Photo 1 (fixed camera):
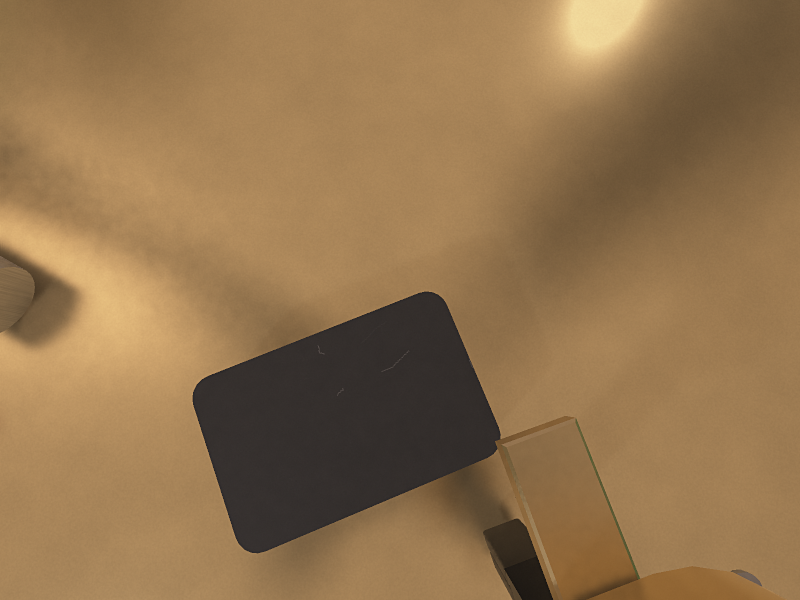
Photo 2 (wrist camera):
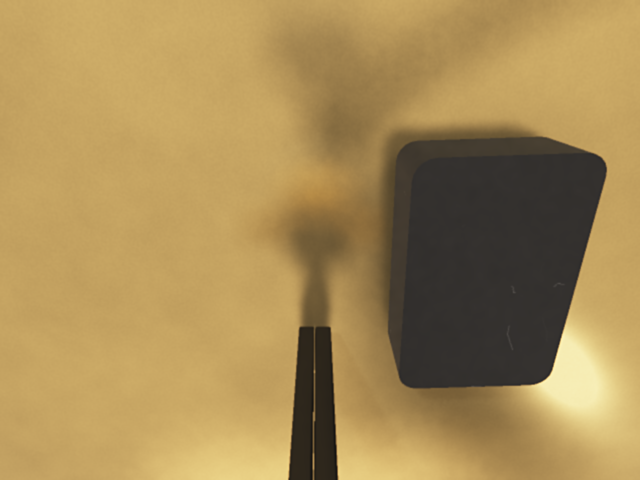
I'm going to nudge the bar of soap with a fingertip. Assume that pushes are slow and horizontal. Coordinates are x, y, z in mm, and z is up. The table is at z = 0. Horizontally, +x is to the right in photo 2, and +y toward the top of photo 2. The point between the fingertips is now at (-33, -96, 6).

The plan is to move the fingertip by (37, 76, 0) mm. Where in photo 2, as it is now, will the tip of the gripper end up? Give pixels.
(426, 149)

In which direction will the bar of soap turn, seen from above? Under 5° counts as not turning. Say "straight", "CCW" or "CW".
CW
